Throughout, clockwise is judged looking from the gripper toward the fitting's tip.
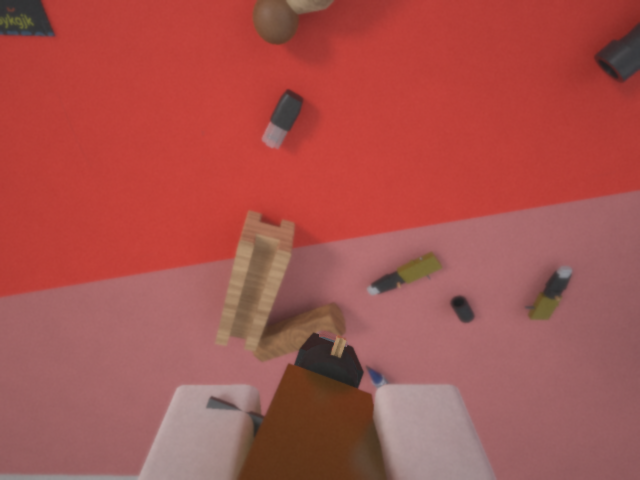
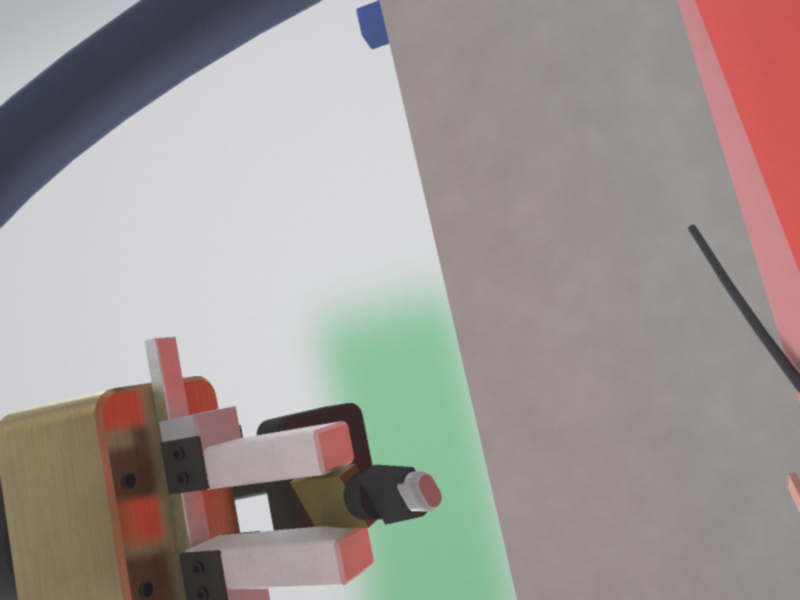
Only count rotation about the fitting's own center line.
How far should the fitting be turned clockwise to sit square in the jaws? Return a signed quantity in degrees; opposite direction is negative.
-19

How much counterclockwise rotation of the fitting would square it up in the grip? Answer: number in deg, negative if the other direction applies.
19
